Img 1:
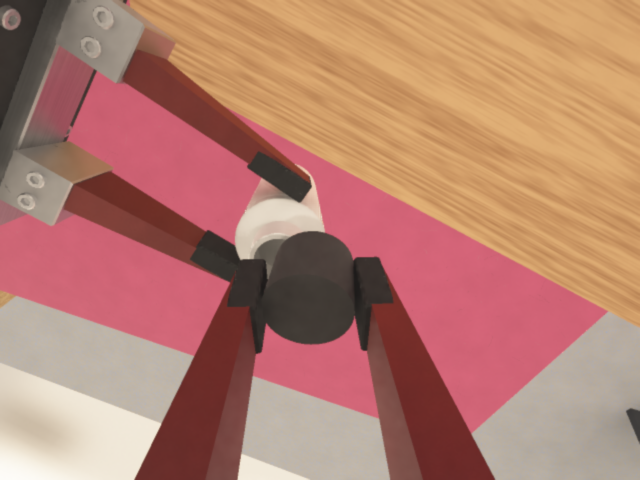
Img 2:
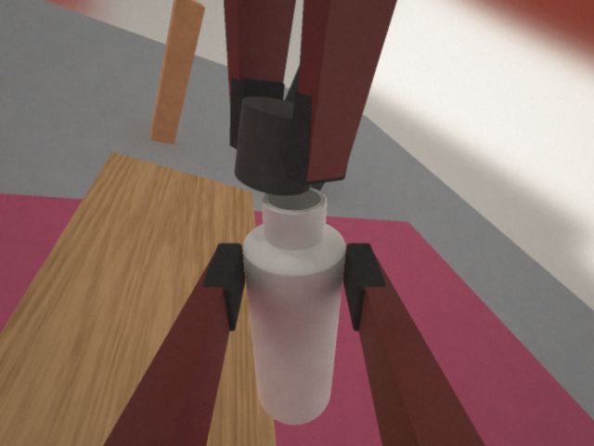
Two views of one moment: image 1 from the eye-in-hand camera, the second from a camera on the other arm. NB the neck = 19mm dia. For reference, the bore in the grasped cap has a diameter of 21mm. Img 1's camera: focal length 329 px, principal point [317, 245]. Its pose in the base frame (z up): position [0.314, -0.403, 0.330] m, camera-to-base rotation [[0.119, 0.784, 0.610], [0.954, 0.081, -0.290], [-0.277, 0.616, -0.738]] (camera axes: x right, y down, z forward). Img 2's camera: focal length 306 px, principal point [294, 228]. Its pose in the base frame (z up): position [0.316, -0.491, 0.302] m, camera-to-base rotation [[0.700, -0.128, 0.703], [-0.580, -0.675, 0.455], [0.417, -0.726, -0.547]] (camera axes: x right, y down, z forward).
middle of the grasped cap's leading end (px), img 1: [314, 264]
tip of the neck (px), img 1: [278, 261]
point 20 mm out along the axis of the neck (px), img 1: [274, 295]
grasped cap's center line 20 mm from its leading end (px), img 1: [307, 309]
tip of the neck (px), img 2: [294, 197]
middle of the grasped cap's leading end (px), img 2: [273, 178]
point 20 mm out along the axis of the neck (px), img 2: [294, 127]
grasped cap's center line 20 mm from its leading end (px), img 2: [285, 112]
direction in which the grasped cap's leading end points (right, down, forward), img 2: [-0.21, 0.83, 0.51]
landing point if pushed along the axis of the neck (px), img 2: [273, 185]
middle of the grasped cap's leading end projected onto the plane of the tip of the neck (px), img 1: [314, 260]

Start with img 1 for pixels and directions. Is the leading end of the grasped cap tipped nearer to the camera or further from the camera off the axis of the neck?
nearer

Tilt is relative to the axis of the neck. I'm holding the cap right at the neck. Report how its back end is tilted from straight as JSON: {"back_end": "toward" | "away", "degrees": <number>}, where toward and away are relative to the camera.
{"back_end": "away", "degrees": 10}

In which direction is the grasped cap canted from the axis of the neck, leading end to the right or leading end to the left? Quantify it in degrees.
right, 7 degrees
